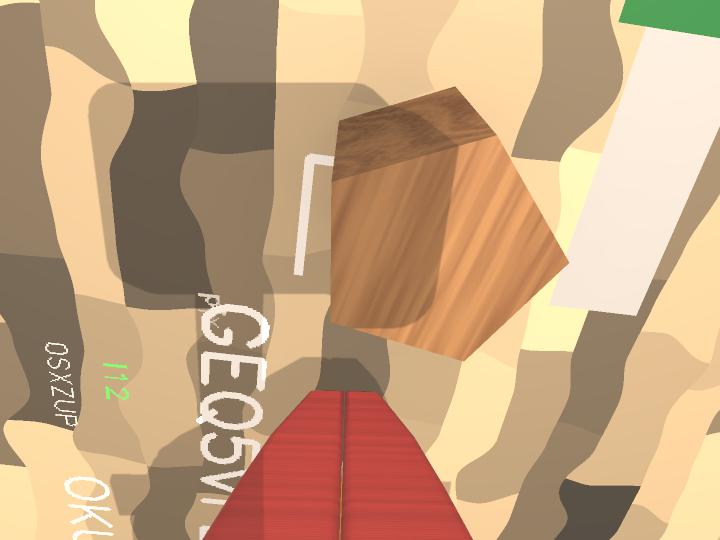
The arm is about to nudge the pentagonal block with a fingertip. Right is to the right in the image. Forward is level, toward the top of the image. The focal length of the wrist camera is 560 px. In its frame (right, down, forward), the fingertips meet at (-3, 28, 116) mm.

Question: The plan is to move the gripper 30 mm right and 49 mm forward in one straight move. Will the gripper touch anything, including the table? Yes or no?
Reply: Yes
